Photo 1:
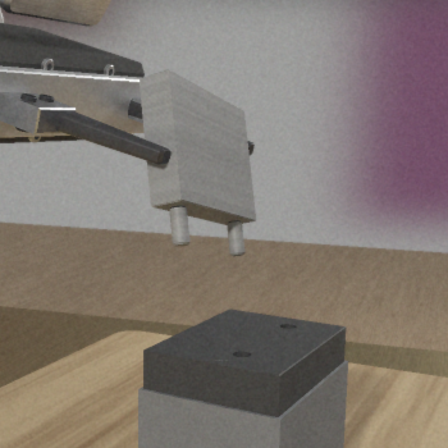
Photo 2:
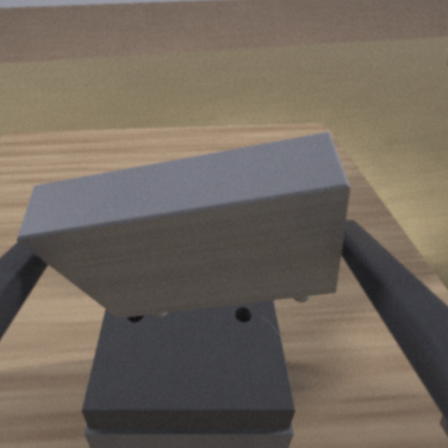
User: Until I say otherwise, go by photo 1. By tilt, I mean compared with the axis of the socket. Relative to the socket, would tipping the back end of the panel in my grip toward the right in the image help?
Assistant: Yes

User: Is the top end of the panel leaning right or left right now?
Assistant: Left

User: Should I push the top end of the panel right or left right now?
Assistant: Right

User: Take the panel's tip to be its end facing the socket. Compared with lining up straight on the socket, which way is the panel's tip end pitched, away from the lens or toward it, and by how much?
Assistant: Toward the lens, 19°

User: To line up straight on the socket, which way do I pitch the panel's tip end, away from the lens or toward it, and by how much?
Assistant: Away from the lens, 19°

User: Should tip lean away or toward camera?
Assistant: away

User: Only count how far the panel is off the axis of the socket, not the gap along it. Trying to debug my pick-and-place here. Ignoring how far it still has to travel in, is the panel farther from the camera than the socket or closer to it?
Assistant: Closer

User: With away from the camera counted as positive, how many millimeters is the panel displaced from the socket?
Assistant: -3.0 mm

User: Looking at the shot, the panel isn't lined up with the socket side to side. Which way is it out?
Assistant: Left
